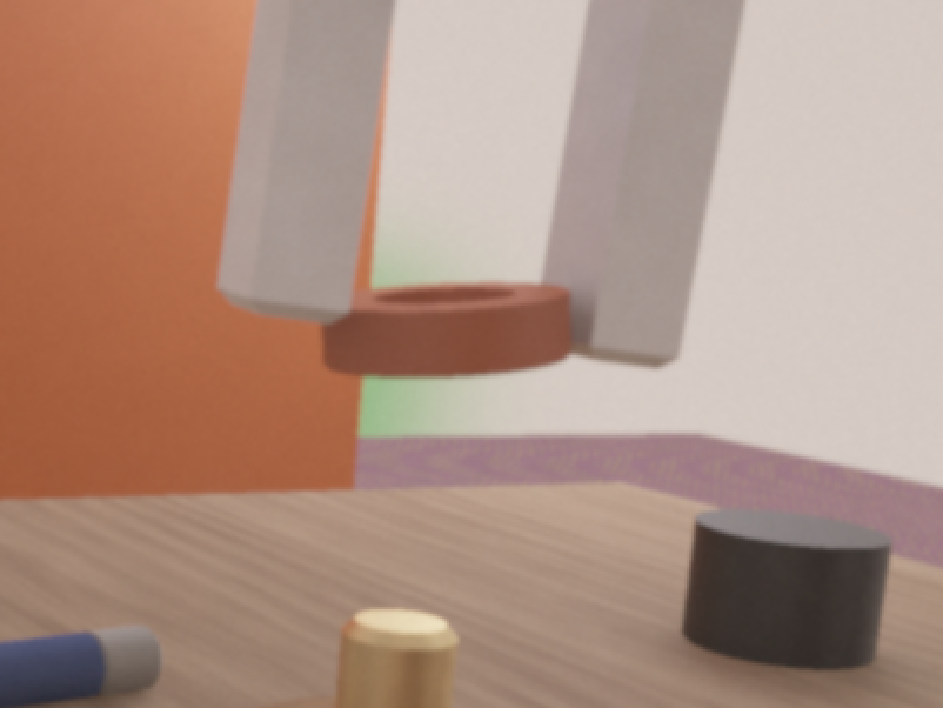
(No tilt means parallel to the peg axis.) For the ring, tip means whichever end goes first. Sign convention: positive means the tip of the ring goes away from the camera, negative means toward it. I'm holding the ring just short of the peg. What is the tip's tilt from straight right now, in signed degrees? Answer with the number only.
3
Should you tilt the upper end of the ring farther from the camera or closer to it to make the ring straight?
farther
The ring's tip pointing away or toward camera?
away
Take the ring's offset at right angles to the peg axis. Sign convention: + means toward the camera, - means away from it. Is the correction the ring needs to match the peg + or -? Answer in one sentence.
The correction is +.
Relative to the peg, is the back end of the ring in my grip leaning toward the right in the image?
No
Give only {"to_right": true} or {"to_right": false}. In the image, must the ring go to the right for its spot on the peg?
{"to_right": false}
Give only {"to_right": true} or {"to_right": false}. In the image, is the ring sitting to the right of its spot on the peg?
{"to_right": true}
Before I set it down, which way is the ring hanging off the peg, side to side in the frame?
Right
